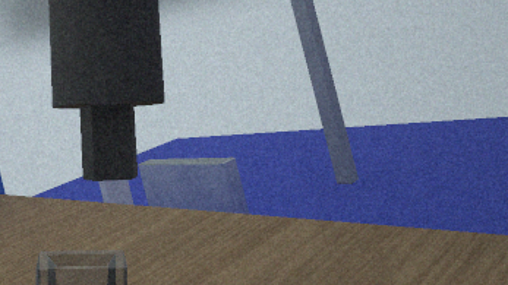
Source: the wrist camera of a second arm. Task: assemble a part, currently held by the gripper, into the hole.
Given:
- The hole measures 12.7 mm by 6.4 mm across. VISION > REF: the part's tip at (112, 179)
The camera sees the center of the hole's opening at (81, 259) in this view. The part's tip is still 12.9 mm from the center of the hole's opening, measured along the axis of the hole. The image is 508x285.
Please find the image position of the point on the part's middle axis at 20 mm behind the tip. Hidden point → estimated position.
(107, 76)

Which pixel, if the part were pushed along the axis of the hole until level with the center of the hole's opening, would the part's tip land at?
(113, 246)

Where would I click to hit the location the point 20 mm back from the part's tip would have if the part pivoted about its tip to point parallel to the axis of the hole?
(111, 76)

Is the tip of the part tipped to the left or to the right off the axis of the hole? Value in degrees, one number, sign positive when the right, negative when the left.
2

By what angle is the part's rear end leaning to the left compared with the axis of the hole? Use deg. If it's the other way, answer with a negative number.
2

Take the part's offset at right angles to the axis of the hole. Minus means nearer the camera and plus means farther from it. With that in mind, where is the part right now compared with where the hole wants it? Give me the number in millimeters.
+7.1 mm

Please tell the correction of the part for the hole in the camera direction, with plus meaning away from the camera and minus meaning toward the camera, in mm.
-7.1 mm

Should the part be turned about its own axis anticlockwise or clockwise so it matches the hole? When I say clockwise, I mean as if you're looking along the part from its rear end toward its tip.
Clockwise

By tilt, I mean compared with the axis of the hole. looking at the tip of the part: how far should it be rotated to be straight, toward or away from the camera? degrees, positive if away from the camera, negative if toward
+7°
